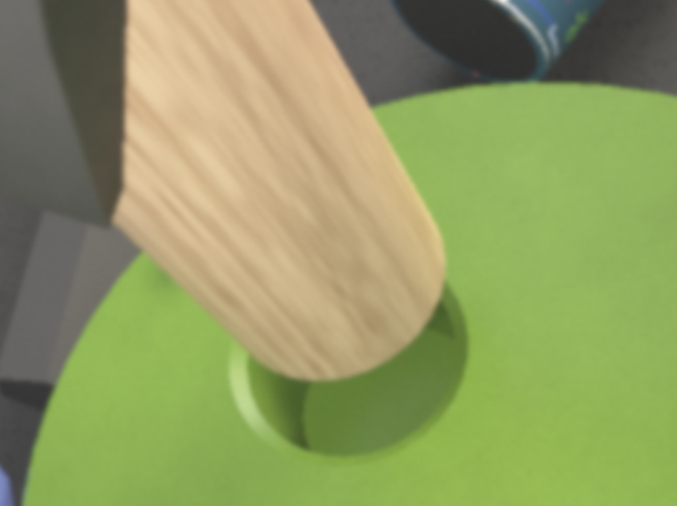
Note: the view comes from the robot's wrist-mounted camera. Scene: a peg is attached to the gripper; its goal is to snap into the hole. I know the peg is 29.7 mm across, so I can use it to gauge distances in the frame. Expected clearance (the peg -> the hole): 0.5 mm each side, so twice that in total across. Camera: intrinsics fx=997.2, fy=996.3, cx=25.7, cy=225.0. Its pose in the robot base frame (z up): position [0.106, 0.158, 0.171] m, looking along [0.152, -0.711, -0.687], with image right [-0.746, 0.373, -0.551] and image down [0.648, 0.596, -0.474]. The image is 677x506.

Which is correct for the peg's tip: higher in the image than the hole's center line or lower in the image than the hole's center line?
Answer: Higher
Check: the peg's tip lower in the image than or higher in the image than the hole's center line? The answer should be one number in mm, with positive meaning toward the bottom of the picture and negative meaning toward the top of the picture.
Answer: -3
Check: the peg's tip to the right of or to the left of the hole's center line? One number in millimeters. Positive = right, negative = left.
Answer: 4
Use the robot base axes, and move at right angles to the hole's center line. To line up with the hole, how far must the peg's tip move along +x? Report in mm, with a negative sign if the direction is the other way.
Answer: 5
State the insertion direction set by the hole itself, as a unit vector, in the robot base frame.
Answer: [0.00, 0.00, -1.00]
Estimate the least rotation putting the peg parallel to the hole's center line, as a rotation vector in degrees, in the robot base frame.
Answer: [0, 0, 0]
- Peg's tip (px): [328, 275]
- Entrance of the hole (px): [341, 349]
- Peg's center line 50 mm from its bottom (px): [154, 53]
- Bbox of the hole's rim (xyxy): [242, 255, 452, 451]
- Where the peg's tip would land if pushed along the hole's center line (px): [366, 324]
